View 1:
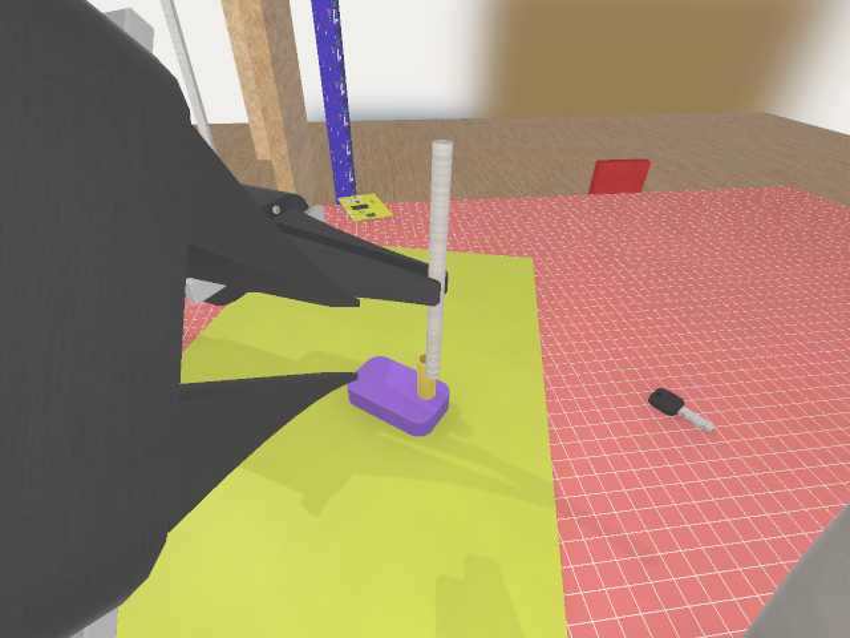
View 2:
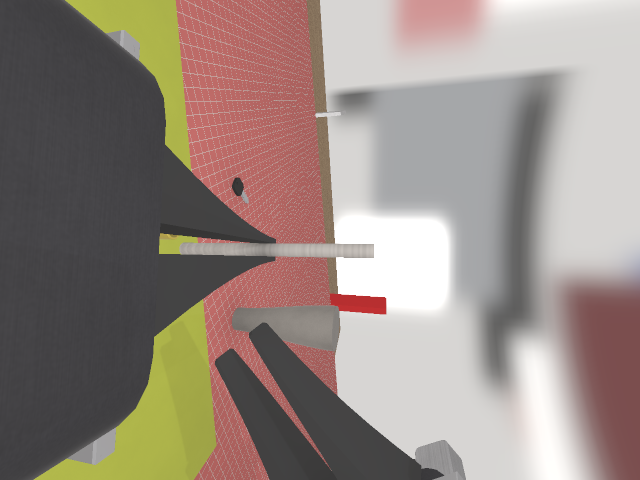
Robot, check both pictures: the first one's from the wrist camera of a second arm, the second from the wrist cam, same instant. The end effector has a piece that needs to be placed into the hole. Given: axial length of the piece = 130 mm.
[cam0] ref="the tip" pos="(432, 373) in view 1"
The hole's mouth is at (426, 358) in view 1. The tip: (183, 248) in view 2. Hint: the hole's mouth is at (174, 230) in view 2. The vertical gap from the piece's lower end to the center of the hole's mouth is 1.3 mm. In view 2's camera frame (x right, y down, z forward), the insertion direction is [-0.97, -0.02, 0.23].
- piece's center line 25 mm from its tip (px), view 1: (433, 341)
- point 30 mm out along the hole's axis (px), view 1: (427, 320)
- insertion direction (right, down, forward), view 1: [-0.01, 0.79, 0.61]
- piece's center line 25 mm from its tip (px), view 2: (215, 249)
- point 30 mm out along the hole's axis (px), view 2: (213, 231)
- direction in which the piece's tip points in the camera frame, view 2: [-0.98, 0.00, 0.22]
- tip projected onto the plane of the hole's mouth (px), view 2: (182, 248)
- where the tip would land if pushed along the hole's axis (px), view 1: (432, 375)
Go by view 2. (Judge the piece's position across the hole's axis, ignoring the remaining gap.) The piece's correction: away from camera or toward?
Toward the camera.
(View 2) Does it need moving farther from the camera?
No.
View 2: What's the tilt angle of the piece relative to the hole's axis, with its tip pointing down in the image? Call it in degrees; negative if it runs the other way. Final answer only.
1
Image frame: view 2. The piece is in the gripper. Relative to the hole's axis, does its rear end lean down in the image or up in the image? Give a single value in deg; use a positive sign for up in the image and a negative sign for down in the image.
1
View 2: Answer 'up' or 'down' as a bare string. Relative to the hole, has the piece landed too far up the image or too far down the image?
down
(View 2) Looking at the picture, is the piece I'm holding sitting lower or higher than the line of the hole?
lower
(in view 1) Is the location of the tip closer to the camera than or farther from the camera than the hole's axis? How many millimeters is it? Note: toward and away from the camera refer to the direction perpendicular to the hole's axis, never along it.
14 mm closer
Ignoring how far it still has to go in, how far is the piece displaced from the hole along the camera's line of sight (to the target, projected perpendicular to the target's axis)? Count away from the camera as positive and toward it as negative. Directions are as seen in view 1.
-14 mm
